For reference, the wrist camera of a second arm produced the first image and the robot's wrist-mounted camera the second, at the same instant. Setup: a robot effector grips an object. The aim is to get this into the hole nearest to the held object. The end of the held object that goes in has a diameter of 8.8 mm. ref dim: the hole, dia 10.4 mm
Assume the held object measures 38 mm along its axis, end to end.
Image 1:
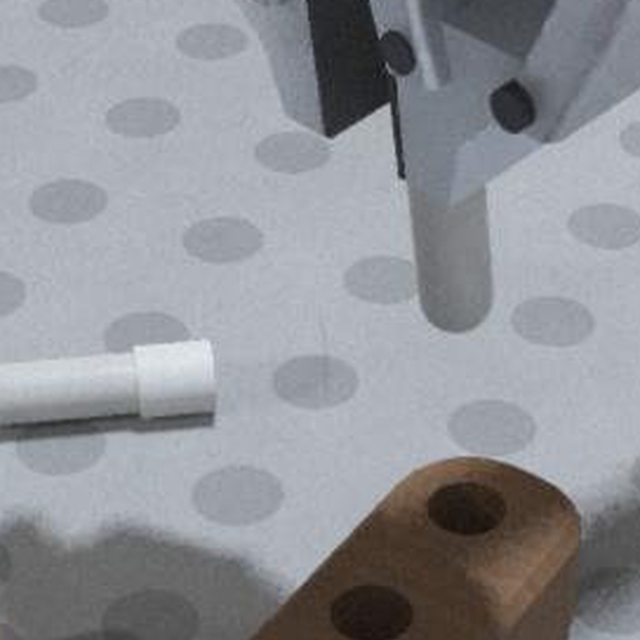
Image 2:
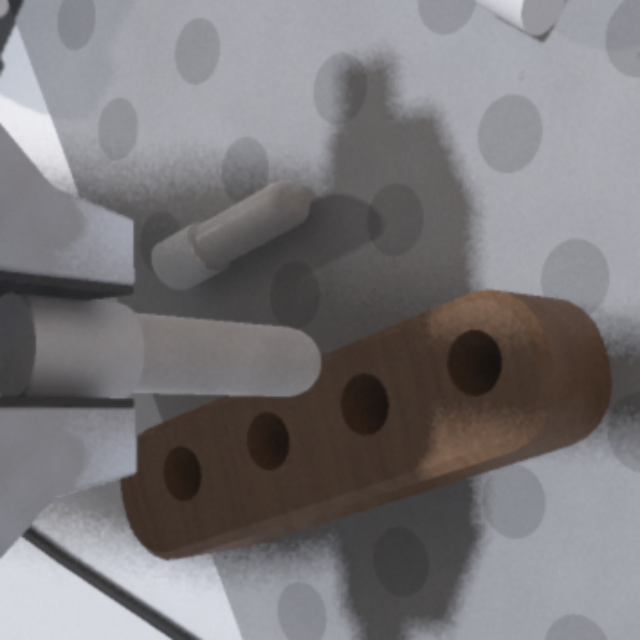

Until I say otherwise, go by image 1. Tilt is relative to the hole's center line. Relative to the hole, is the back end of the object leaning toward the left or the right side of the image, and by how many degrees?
Toward the left side, 6 degrees
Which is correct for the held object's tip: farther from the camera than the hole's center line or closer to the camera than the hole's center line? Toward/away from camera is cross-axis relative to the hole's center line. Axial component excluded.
closer
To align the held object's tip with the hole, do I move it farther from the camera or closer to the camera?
farther
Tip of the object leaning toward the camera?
No
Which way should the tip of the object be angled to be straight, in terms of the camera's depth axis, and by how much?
Toward the camera, 3°
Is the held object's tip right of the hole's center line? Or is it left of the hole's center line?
left
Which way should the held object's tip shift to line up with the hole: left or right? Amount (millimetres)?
right, 2 mm
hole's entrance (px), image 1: (466, 508)
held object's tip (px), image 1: (458, 324)
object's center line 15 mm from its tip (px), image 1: (449, 220)
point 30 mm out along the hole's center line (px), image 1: (477, 319)
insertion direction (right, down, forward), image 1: [-0.02, 0.69, 0.72]
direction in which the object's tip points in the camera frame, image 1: [0.09, 0.65, 0.75]
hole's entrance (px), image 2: (474, 363)
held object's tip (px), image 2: (312, 363)
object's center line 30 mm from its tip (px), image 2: (85, 350)
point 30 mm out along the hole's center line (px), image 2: (338, 359)
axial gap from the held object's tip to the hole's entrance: 31 mm
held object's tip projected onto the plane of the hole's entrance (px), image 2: (456, 366)
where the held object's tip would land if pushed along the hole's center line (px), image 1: (449, 521)
